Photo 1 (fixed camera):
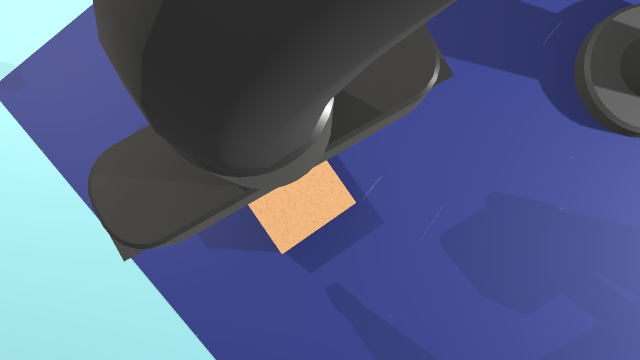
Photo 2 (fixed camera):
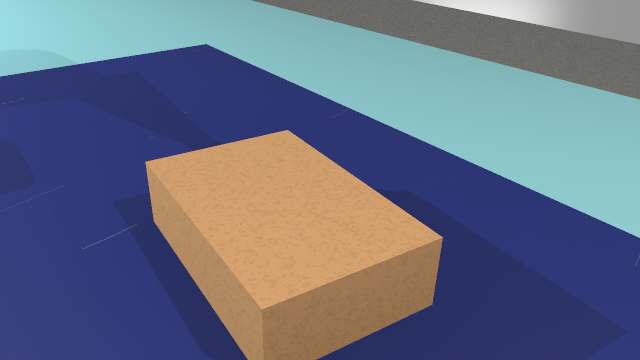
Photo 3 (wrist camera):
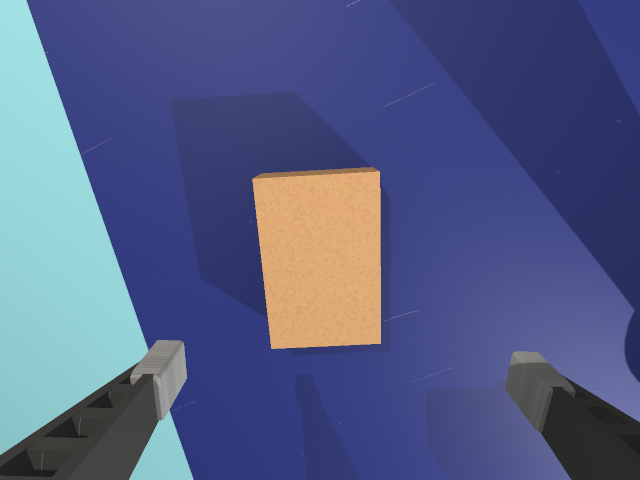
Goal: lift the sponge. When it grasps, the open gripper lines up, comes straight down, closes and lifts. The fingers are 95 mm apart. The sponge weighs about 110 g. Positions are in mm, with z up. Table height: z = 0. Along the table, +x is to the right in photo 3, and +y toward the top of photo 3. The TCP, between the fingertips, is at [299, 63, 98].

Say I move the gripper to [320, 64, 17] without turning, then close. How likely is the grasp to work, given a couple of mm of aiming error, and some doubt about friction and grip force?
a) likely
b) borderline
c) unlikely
c

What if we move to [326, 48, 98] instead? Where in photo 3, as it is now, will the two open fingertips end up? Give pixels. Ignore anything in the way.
[280, 402] and [588, 412]

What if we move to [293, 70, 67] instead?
[201, 292] and [454, 300]

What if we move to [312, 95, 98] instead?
[222, 254] and [576, 266]

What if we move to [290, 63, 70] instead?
[192, 312] and [445, 321]

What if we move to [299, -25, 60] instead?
[237, 469] and [437, 475]

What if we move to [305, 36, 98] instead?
[215, 433] and [514, 442]

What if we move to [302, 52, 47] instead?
[239, 308] and [451, 315]

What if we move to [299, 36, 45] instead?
[235, 337] and [439, 344]
